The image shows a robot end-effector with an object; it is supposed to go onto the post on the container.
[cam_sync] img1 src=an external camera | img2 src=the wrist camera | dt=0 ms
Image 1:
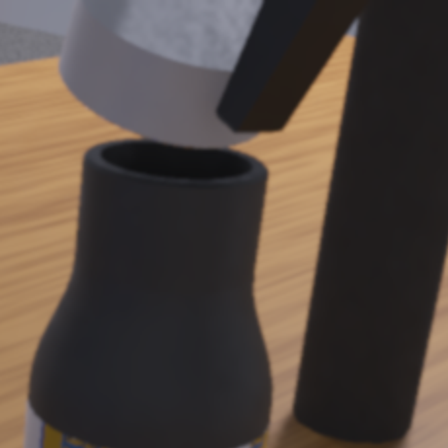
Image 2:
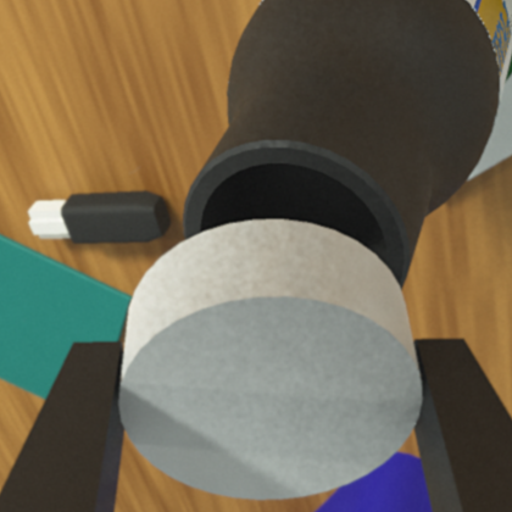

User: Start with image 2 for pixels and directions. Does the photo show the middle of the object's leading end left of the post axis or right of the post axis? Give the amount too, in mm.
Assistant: Right, 1.4 mm
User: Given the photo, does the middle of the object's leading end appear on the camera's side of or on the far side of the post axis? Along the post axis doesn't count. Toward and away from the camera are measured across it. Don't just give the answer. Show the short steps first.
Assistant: Image 2: leading end at (266, 331), post at (291, 249)
Image 1: leading end at (163, 90), post at (175, 159)
Let g be the gap along the axis, d the offset away from image 2's camera, and s the offset to the right in image 2
s ≈ 1.4 mm
In image 2 it looks 10.2 mm out along the axis: 0.63 g + 0.78 d - 0.01 s = 10.2
In image 1 it looks 10.2 mm out along the axis: 0.97 g - 0.09 d - 0.22 s = 10.2
Solving: g = 11.2 mm, d = 4.0 mm
So: Far side
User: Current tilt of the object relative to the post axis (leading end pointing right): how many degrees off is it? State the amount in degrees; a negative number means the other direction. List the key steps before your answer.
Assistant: Leading end at (266, 331)
10 mm back along its center line: (269, 392)
If it were straight, that would be at (241, 388)
The difference has a component of 26.9 px right
At about 8.8 px/mm, that's 26.9 / 8.8 = 3.1 mm
Its tail end leans asin(3.1 / 10) = 18° that way, so its leading end points left
So: -18
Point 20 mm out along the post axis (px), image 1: (190, 30)
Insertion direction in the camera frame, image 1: [-0.06, 0.90, 0.44]
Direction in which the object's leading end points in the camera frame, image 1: [-0.21, 0.72, 0.66]
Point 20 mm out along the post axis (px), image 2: (243, 353)
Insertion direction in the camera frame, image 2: [0.30, -0.69, 0.66]
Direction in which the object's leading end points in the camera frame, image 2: [-0.01, -0.74, 0.68]
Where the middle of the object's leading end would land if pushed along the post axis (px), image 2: (291, 276)
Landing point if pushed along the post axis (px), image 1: (155, 162)
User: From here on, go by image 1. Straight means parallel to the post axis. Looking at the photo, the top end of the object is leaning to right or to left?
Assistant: right
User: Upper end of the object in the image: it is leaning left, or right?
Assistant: right
